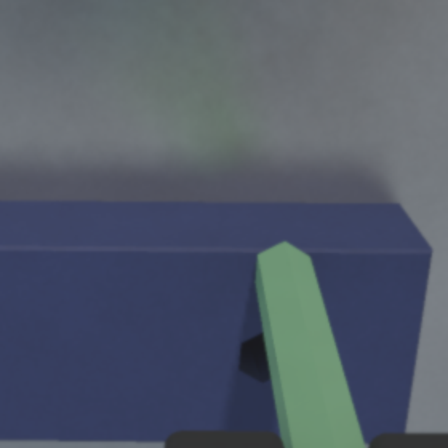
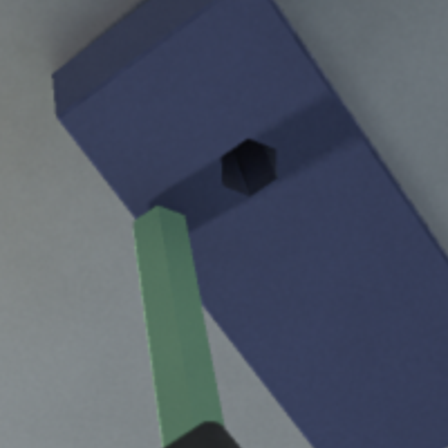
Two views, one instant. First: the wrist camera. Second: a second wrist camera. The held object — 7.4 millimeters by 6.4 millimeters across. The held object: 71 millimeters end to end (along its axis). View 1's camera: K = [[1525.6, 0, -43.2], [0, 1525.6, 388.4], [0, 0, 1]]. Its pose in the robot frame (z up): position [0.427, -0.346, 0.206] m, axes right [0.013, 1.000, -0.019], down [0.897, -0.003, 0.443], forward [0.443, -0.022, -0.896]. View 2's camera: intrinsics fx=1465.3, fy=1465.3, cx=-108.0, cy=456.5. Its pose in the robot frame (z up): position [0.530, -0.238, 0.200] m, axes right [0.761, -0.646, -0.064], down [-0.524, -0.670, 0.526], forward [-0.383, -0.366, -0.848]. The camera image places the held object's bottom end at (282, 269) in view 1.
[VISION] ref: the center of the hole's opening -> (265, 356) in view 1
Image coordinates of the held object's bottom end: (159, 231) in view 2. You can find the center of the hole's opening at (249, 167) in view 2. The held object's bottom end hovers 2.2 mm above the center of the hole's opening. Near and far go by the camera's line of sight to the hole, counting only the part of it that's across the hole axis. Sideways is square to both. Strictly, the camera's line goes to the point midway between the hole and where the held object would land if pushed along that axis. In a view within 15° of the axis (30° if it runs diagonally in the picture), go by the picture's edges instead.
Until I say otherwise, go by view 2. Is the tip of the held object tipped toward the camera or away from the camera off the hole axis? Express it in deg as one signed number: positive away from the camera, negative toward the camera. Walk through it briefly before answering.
If it were straight, the held object would be seen about 24° from end-on
It's seen about 32° from end-on
Its back end leans 32 - 24 = 8° away from the camera, so its tip points toward the camera
=> -8
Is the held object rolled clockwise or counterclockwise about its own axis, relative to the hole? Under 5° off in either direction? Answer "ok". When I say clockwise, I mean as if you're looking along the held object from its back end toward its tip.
ok
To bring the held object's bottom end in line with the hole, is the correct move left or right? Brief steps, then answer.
Tip at (159, 231), hole at (249, 167)
Gap along the axis ≈ 2.2 mm
Pushed straight in, it lands at (157, 224)
Its miss has a component of 104.1 px left
Scale that way ≈ 8.19 px/mm
Offset = 104.1 / 8.19 = 12.7 mm
=> Right
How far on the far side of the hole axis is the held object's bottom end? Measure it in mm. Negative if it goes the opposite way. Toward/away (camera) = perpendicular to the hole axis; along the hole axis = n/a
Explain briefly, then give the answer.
View 2: tip at (159, 231), hole at (249, 167)
View 1: tip at (282, 269), hole at (265, 356)
Let g be the gap along the axis, d the offset away from view 2's camera, and s the offset to the right in view 2
s ≈ -12.7 mm
In view 2 it looks 2.9 mm out along the axis: 0.38 g + 0.92 d + 0.08 s = 2.9
In view 1 it looks -9.5 mm out along the axis: 0.45 g - 0.59 d + 0.67 s = -9.5
Solving: g = 2.2 mm, d = 3.4 mm
=> 3.4
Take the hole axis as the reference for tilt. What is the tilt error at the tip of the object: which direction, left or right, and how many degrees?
Right, 2°
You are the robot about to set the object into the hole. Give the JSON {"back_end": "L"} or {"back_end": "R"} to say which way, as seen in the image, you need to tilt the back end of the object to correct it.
{"back_end": "R"}
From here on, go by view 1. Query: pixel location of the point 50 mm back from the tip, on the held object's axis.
(316, 421)
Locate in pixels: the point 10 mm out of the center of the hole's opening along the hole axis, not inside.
(278, 390)
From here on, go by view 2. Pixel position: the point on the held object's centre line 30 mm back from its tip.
(182, 372)
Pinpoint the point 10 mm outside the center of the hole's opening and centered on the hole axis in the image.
(261, 197)
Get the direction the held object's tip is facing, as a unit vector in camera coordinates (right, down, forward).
[0.05, -0.64, 0.77]
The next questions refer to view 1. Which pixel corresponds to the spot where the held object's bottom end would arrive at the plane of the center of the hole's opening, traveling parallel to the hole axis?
(279, 263)
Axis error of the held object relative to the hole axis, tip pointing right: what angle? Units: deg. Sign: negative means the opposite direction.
4
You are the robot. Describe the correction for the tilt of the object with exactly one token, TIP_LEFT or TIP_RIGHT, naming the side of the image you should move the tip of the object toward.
TIP_LEFT
